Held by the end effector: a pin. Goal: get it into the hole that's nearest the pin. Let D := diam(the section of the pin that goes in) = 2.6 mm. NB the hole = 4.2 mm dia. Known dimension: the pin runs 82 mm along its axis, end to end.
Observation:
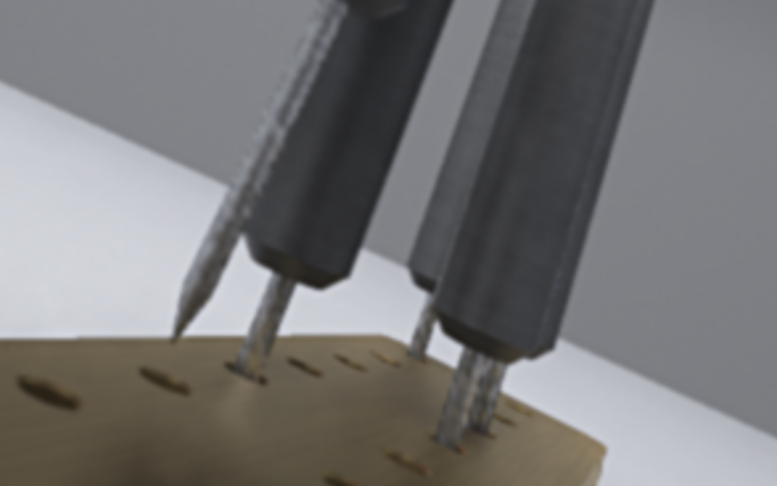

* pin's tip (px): x=172, y=342
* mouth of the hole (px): x=166, y=381
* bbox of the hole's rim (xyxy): [141, 368, 190, 394]
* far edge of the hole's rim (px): x=168, y=375
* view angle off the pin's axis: 79 degrees
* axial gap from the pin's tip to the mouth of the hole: 2.7 mm
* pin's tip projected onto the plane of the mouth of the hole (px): x=155, y=381
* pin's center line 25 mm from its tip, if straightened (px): x=306, y=34
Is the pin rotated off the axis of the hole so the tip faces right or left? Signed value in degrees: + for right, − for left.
-2
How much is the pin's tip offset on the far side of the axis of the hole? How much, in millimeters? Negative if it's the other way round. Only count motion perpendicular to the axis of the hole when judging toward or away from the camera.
-1.5
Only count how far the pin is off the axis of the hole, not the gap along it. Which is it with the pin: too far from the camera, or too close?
Too close to the camera, 1.5 mm.
